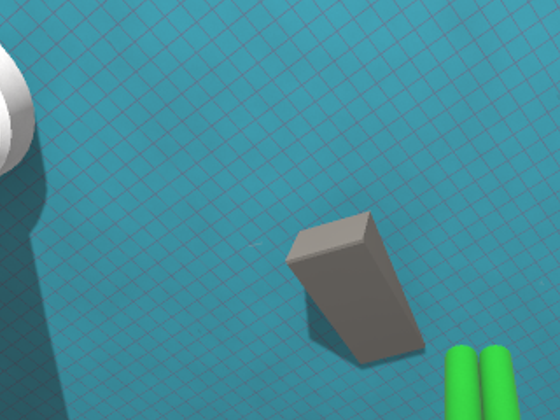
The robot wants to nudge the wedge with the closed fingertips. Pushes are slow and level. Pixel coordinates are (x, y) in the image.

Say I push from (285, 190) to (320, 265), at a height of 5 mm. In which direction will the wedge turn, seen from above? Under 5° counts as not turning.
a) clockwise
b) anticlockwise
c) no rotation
b
